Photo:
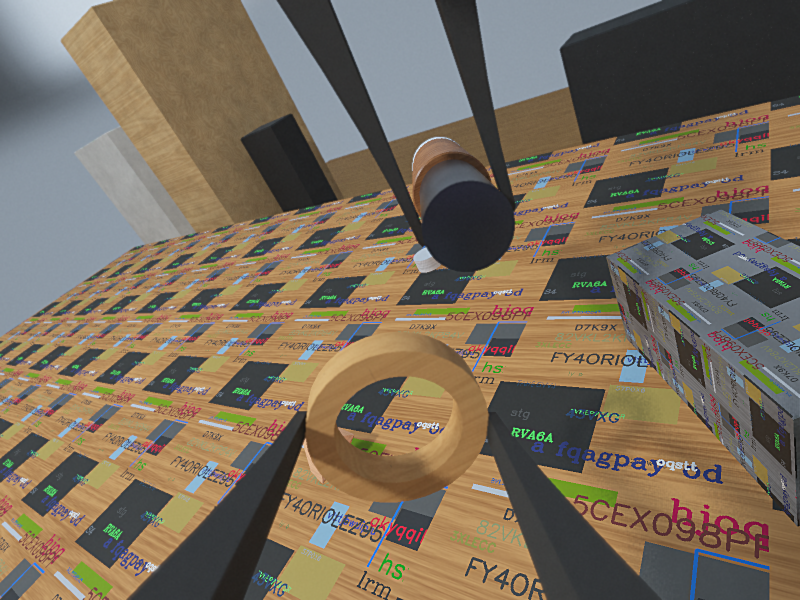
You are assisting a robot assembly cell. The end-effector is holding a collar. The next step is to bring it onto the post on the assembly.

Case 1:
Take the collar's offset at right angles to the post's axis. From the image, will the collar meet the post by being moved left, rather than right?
No
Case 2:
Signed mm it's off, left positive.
24.0 mm
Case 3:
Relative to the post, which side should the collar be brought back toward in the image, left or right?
Right
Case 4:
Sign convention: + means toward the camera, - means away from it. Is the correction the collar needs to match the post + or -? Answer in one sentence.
The correction is +.
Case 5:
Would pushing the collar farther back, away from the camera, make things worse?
Yes
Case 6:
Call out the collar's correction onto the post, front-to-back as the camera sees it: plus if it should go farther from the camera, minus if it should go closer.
-46.3 mm
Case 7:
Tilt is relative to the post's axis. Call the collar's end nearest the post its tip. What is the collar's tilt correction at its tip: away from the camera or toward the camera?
The tip needs 2° away from the camera.
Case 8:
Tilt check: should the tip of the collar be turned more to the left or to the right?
right
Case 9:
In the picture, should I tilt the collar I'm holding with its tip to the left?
No
